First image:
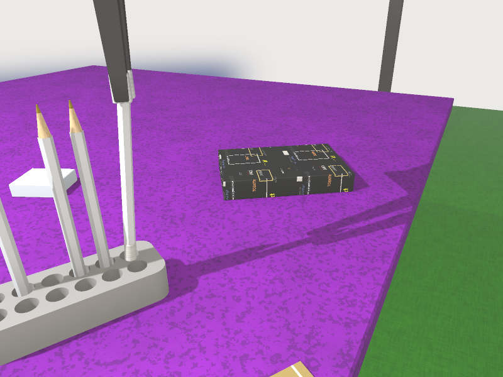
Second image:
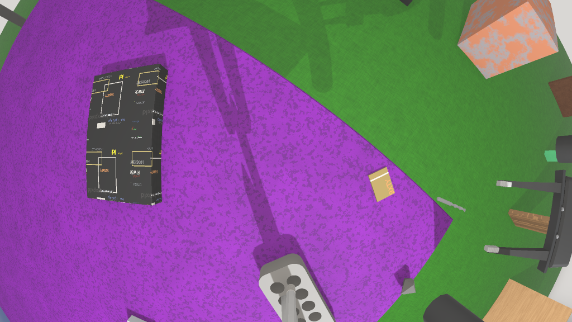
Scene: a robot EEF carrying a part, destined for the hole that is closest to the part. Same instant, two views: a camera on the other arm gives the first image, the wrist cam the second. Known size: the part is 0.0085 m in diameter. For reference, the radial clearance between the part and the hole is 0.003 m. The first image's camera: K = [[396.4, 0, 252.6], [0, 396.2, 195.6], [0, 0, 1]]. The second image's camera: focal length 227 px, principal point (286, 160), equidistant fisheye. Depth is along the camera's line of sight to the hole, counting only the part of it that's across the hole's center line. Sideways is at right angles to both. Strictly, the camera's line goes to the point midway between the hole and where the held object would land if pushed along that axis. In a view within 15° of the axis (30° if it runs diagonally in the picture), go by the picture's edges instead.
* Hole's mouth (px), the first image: (137, 266)
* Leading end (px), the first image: (130, 259)
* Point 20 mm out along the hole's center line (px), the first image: (133, 243)
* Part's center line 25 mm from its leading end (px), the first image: (129, 229)
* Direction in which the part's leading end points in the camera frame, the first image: [-0.08, 0.92, 0.38]
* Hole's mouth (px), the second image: (293, 281)
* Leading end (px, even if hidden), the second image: (290, 287)
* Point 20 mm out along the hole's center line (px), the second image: (295, 291)
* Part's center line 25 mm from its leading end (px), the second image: (290, 298)
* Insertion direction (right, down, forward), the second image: [-0.04, 0.00, 1.00]
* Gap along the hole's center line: 4 mm
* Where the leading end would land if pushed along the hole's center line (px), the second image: (290, 284)
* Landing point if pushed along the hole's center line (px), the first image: (131, 264)
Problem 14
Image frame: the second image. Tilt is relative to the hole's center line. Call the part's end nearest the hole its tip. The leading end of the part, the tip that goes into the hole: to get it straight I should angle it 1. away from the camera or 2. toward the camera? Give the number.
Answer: 2
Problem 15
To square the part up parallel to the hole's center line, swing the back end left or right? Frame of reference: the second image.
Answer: Right
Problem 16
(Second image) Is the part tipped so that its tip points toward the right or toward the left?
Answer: Its tip points toward the right.
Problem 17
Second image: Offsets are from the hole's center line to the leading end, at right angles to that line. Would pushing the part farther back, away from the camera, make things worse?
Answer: Yes
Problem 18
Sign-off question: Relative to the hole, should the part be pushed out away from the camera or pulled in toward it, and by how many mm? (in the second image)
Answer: In toward the camera, 4 mm
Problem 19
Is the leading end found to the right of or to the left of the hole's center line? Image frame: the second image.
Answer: Left
